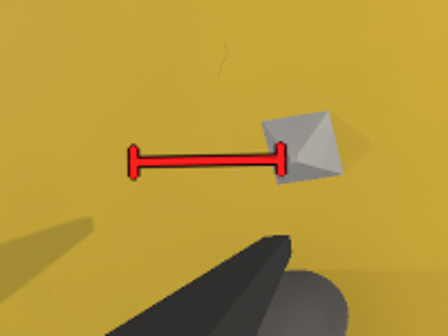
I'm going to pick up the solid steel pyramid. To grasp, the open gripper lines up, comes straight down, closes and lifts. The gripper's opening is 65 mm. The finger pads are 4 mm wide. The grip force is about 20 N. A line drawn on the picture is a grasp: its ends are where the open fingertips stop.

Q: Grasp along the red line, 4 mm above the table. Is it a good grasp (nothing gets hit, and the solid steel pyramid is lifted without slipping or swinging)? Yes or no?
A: No
